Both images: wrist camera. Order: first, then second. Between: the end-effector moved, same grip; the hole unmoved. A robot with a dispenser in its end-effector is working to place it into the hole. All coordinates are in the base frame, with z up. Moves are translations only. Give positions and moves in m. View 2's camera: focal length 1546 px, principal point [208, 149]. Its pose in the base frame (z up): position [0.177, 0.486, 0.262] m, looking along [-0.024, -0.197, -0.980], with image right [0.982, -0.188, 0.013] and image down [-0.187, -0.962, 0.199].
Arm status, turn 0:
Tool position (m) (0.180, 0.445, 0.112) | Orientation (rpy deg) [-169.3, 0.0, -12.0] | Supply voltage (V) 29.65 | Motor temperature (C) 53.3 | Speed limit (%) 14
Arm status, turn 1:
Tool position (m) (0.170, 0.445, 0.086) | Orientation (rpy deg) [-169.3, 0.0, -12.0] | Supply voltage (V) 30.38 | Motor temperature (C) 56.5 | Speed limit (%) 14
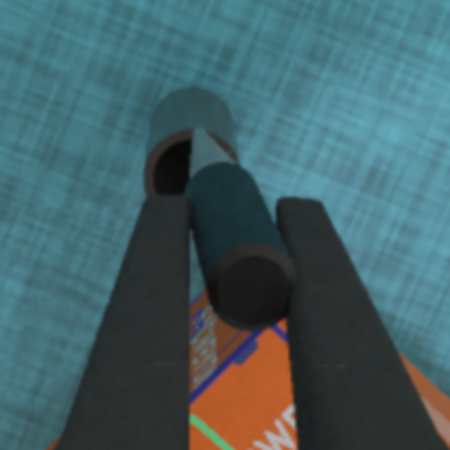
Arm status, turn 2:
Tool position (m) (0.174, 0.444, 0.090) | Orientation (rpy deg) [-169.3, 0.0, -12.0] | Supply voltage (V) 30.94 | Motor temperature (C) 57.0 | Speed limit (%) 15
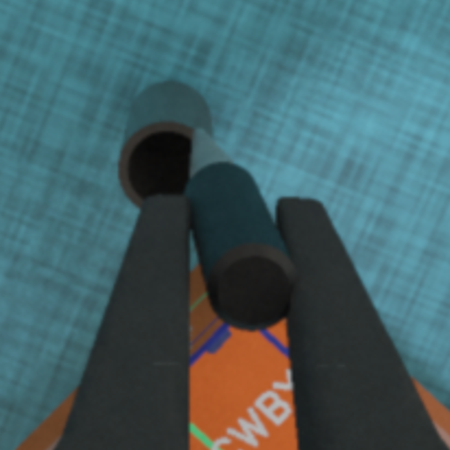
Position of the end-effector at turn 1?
(0.170, 0.445, 0.086)

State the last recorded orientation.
[-169.3, 0.0, -12.0]

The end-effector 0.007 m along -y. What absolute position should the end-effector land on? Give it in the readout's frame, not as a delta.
(0.174, 0.437, 0.090)
